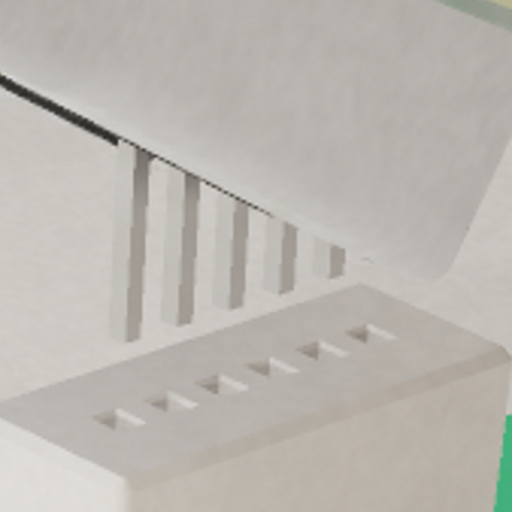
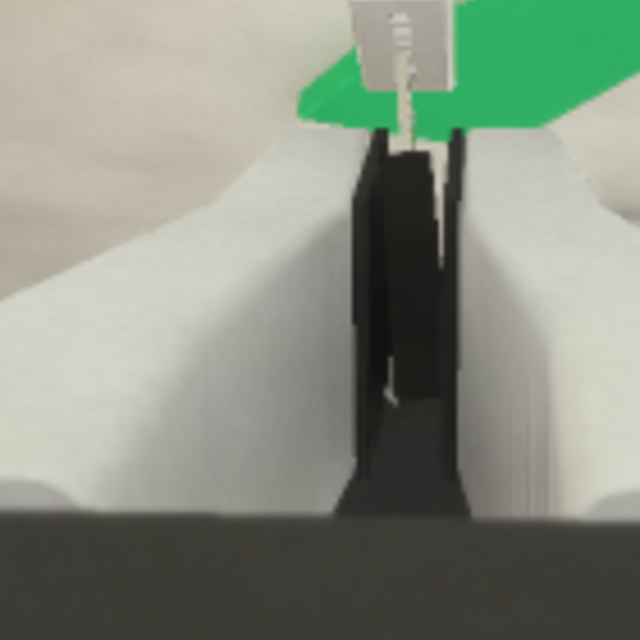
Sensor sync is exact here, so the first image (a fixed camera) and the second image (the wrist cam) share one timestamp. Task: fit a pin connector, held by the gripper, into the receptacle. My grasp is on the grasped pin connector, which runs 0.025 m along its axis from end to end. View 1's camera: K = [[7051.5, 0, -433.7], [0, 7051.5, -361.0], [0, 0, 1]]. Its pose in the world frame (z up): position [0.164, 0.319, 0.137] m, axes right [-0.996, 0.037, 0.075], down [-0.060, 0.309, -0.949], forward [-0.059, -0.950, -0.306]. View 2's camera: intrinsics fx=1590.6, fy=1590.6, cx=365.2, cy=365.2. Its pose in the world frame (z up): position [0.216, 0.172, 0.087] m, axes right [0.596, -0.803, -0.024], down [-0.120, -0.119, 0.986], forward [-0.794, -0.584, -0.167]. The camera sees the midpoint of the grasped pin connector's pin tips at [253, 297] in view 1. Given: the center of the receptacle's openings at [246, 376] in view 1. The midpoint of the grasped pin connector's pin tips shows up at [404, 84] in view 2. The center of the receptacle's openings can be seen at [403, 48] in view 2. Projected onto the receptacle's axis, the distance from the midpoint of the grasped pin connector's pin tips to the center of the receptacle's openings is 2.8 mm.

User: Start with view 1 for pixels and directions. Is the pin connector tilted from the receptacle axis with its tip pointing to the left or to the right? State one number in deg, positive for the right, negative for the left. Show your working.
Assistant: Tip at [253, 297]
10 mm back along its center line: [268, 12]
If it were straight, that would be at [284, 19]
The difference has a component of 16.6 px to the left
At about 30.34 px/mm, that's 16.6 / 30.34 = 0.5 mm
Its back end leans asin(0.5 / 10) = 3° that way, so its tip points to the right
Answer: 3
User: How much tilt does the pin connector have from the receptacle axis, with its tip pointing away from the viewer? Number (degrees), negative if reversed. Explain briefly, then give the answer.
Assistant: Tip at [253, 297]
10 mm back along its center line: [268, 12]
If it were straight, that would be at [284, 19]
The difference has a component of 5.9 px away from the viewer
At about 10.48 px/mm, that's 5.9 / 10.48 = 0.6 mm
Its back end leans asin(0.6 / 10) = 3° that way, so its tip points toward the viewer
Answer: -3
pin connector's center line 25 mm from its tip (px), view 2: [424, 413]
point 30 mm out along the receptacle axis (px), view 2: [395, 443]
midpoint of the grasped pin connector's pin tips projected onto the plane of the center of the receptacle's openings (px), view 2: [405, 48]
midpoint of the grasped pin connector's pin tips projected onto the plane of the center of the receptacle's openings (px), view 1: [244, 375]
